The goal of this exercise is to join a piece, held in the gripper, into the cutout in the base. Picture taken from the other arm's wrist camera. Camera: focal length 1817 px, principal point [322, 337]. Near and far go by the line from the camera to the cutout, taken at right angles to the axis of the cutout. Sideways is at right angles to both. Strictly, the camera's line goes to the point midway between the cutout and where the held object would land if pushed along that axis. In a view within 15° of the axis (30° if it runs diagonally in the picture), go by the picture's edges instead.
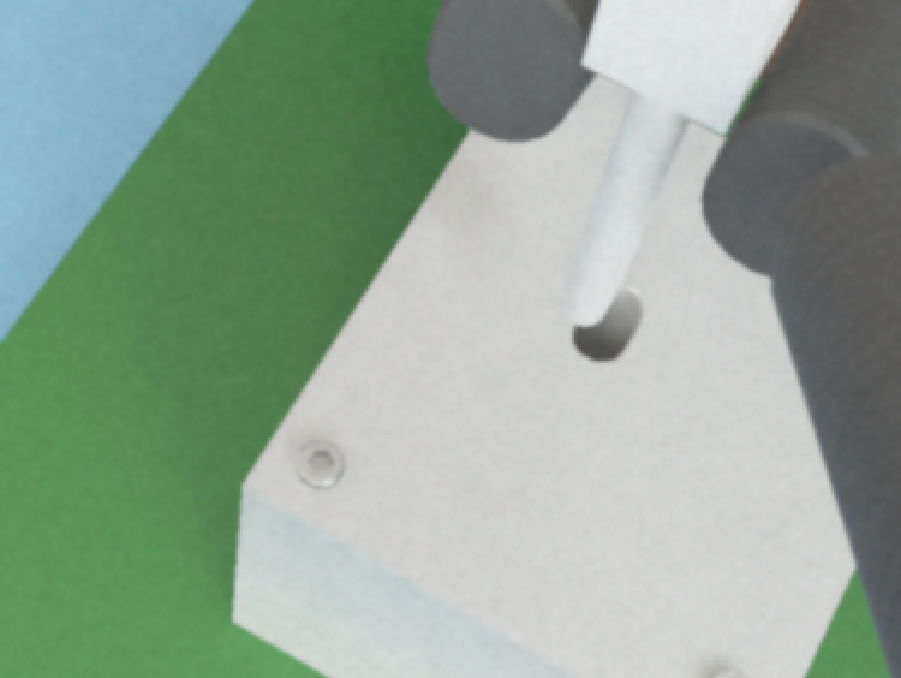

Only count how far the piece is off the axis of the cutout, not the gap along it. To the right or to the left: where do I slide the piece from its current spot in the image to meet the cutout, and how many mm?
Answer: To the right, 2.9 mm

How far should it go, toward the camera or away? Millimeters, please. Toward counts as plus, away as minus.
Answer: -4.3 mm

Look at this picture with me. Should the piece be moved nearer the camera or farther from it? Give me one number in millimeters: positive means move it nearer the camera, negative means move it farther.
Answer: -4.3 mm

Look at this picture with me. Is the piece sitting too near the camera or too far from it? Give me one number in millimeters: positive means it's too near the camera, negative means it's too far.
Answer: +4.3 mm
